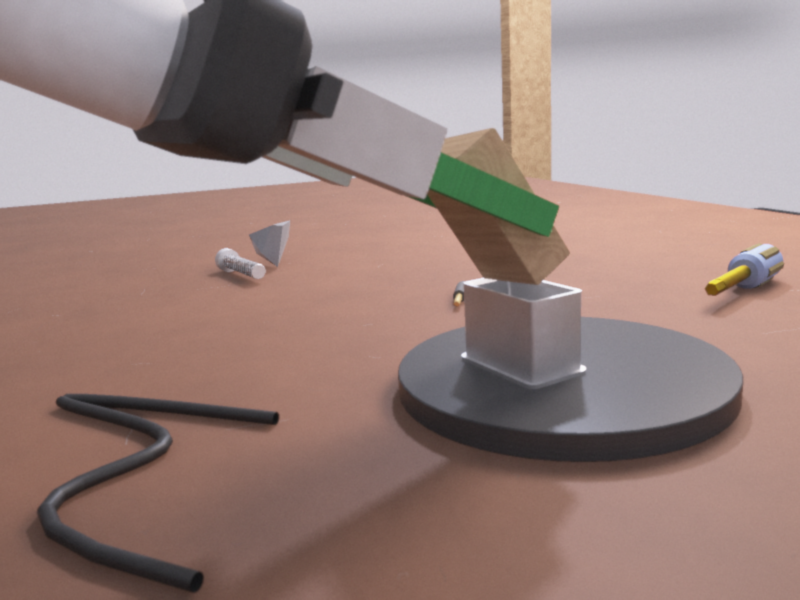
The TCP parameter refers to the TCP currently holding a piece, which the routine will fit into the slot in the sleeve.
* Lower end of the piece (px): (525, 267)
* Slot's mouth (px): (520, 286)
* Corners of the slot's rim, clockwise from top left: (471, 282), (509, 274), (572, 290), (532, 299)
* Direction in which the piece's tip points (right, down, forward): [0.55, 0.76, 0.35]
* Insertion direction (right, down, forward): [0.06, 0.97, 0.26]
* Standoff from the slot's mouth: 0.0085 m
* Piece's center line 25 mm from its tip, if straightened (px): (525, 208)
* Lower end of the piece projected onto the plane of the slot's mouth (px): (526, 287)

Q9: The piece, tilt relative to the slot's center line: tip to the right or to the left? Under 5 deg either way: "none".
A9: Right

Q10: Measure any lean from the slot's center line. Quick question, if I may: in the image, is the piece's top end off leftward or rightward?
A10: It is off 29° leftward.

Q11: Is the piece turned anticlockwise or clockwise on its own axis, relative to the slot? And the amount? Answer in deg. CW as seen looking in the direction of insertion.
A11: 3 deg clockwise

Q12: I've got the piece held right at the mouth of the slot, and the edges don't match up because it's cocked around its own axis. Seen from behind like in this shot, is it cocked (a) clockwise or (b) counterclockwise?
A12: a

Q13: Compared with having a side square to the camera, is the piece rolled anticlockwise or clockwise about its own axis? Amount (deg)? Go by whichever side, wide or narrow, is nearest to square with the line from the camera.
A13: 28 deg anticlockwise

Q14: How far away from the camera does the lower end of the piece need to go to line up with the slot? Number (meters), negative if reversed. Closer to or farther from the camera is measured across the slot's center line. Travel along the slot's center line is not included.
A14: +0.0018

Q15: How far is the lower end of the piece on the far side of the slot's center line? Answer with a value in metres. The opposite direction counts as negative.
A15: -0.0018

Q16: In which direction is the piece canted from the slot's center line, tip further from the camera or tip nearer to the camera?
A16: Further

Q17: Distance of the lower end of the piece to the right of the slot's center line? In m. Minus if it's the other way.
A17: +0.0025

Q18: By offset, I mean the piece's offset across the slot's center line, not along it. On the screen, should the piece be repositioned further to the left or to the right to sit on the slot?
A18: It should be repositioned further to the left.
